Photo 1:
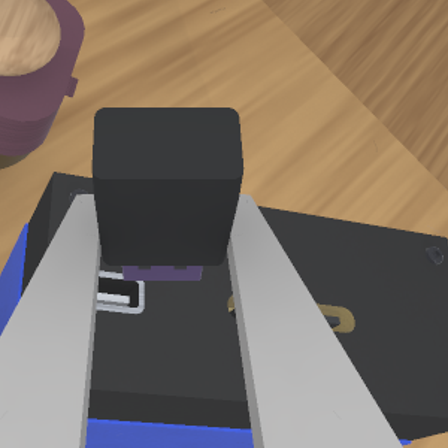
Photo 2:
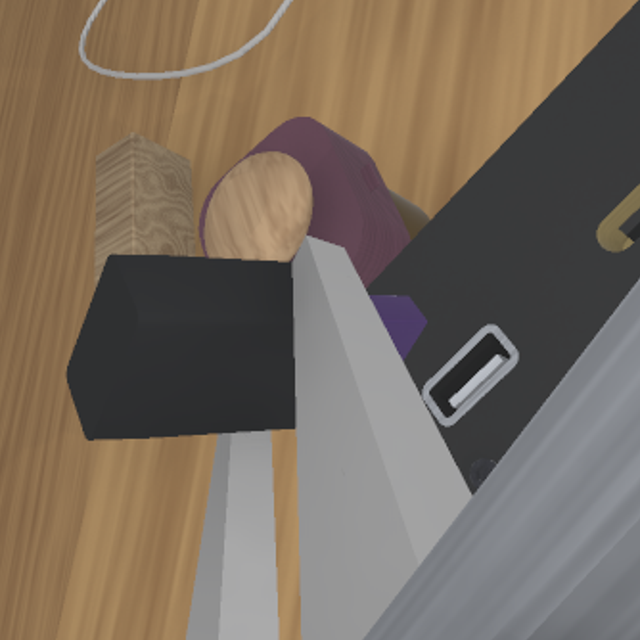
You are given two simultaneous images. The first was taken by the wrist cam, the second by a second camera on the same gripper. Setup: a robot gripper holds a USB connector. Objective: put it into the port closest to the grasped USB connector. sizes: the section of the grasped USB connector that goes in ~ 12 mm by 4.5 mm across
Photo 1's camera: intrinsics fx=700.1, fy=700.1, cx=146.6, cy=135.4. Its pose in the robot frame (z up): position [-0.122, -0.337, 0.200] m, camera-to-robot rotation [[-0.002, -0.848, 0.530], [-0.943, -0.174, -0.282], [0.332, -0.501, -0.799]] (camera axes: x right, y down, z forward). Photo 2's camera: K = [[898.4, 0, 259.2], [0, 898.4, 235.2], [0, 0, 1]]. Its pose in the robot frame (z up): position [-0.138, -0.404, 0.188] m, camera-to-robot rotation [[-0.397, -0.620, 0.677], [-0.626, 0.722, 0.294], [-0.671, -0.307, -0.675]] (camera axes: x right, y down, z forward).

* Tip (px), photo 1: (161, 267)
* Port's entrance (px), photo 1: (106, 290)
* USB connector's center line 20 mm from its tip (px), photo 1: (164, 209)
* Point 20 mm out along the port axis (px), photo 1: (141, 251)
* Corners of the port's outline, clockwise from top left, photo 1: (73, 273), (138, 281), (138, 308), (72, 300)
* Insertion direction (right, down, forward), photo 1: [-0.33, 0.50, 0.80]
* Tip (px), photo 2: (395, 346)
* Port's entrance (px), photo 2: (468, 375)
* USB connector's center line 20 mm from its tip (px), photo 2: (249, 347)
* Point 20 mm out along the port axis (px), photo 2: (385, 342)
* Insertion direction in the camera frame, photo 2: [0.67, 0.31, 0.67]
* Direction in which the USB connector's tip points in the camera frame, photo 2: [0.85, 0.06, 0.53]
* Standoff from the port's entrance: 23.7 mm
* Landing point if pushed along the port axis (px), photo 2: (496, 385)
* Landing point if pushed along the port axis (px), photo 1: (116, 312)

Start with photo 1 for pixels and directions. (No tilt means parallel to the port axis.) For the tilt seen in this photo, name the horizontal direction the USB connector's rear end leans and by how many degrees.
Left, 19°

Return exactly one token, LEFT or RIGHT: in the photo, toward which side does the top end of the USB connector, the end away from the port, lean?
LEFT

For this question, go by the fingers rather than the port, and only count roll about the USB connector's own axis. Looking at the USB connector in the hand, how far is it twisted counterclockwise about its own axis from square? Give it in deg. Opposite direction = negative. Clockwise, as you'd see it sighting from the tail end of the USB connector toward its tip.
0

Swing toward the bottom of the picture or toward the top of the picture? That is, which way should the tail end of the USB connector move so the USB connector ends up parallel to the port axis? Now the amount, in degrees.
Down, 1 deg

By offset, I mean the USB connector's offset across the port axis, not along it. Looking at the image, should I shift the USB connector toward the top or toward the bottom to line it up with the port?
Shift it toward the top of the image.

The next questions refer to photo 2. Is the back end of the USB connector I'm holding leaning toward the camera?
No.

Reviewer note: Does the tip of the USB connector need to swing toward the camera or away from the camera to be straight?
The tip needs to swing 10° away from the camera.
